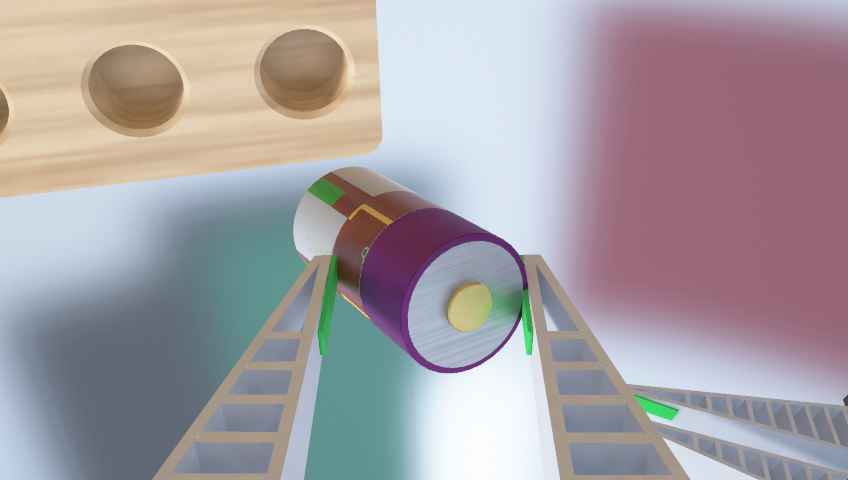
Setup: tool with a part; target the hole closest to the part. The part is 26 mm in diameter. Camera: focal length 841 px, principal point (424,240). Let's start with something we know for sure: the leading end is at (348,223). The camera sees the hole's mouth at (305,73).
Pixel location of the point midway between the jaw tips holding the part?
(427,266)
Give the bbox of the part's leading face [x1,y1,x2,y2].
[292, 166, 400, 278]
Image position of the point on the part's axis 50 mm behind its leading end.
(467,305)
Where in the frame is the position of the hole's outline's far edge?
(315,113)
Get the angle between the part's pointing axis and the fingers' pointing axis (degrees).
33°
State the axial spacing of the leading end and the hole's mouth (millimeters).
88.1 mm
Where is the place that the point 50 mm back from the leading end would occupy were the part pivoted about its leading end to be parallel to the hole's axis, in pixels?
(387,377)
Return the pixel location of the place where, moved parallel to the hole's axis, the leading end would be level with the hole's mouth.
(308,69)
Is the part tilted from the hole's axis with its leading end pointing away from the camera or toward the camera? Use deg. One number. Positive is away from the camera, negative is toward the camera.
10
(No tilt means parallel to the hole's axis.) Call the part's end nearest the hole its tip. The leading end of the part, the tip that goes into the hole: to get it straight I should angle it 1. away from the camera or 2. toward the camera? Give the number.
2
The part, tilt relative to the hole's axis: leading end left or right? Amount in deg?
left, 19°
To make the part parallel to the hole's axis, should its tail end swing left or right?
left
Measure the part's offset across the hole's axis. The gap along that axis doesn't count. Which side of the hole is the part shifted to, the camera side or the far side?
The camera side, 1.0 mm.
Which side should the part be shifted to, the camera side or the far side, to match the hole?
The far side, 1.0 mm.
